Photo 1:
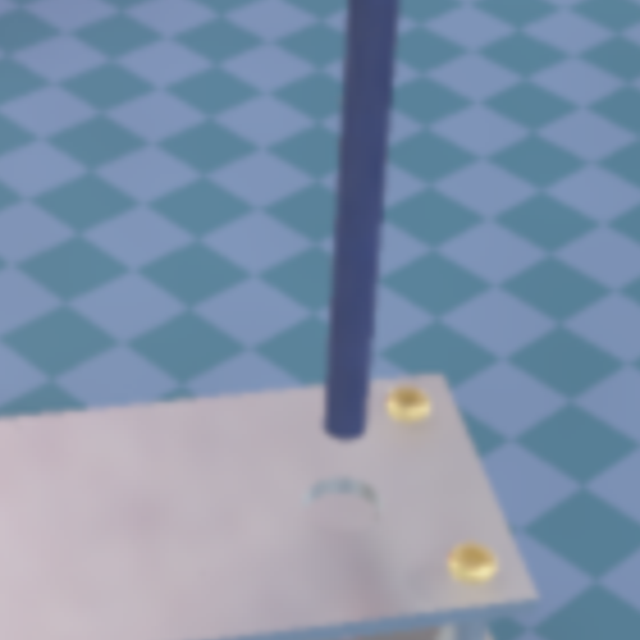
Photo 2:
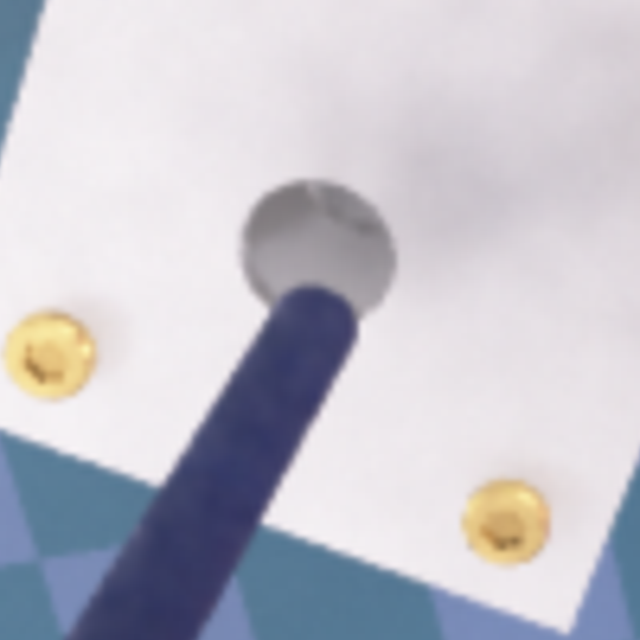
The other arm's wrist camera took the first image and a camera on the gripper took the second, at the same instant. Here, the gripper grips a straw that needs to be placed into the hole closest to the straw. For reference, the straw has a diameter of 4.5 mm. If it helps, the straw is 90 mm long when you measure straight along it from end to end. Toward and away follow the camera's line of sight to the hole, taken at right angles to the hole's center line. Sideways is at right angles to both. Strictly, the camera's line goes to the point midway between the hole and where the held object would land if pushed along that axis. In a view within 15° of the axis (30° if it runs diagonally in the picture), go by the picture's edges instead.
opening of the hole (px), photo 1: [342, 504]
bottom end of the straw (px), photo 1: [344, 426]
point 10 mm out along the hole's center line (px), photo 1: [347, 430]
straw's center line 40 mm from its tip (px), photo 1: [368, 73]
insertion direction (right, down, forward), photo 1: [-0.04, 0.72, 0.69]
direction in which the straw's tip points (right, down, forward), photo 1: [-0.05, 0.72, 0.69]
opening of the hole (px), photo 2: [317, 255]
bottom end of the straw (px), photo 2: [314, 326]
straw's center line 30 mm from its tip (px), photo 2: [171, 572]
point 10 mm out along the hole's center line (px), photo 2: [278, 318]
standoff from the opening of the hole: 0.009 m
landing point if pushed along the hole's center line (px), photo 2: [347, 269]
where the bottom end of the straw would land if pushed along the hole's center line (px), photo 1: [340, 493]
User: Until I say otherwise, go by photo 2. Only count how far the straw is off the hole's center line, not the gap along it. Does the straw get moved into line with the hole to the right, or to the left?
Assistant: left
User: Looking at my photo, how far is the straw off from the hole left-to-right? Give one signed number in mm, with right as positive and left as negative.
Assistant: +2 mm
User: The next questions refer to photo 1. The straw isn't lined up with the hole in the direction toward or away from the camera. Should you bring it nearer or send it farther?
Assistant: Nearer
